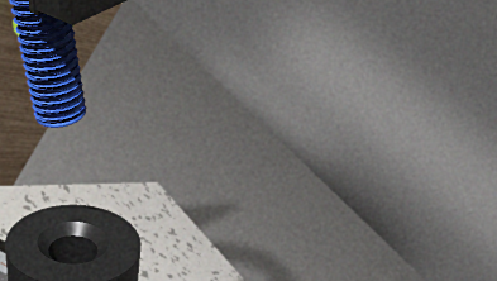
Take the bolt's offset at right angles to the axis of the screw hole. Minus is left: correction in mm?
1.8 mm
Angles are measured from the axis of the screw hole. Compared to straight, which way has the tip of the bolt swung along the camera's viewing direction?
Away from the camera
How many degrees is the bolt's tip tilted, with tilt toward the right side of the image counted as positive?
9°
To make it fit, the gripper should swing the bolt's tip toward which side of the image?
Left
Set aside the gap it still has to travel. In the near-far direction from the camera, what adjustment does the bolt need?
Move it farther from the camera.
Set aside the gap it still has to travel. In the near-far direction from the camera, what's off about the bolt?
It's too near the camera.
